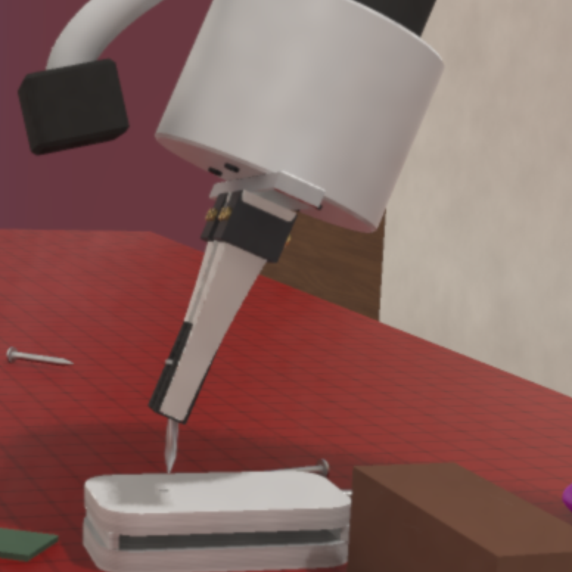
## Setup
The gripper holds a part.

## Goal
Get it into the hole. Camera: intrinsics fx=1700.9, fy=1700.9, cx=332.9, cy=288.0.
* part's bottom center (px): (168, 472)
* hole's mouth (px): (164, 489)
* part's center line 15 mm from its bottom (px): (172, 426)
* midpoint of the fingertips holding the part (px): (166, 415)
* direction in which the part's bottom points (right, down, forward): [-0.08, 1.00, 0.01]
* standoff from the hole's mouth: 3.7 mm
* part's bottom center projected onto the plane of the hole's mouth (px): (168, 483)
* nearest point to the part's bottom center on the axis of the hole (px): (164, 478)

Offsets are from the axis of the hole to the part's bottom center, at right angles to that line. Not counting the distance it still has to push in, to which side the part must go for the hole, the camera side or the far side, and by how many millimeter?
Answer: To the camera side, 7.2 mm.

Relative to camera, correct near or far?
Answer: Near

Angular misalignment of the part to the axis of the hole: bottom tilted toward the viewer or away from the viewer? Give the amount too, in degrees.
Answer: toward, 7°
